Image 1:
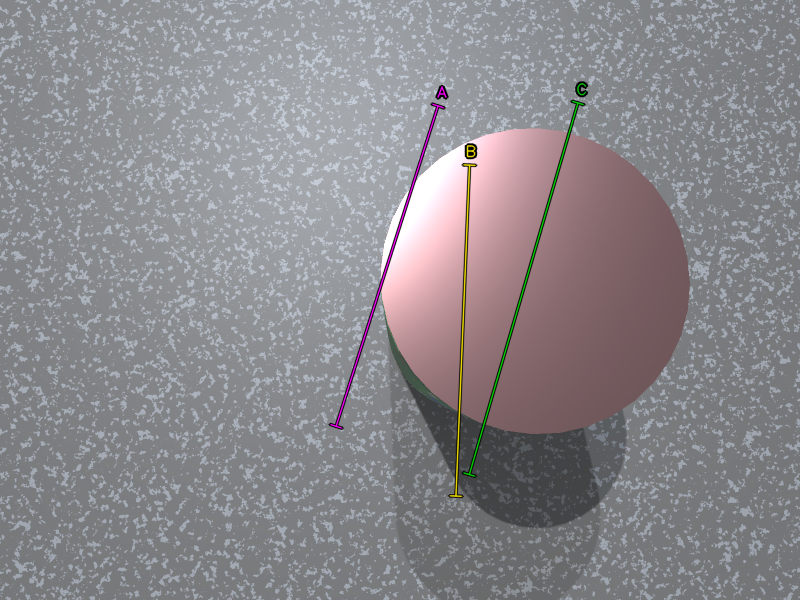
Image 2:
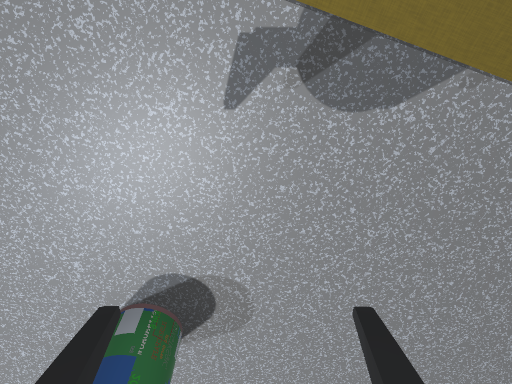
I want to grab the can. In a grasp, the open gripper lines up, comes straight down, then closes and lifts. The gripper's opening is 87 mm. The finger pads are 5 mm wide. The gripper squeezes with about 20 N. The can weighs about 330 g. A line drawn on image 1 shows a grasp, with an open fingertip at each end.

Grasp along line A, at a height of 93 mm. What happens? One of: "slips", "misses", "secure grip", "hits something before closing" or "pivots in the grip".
slips
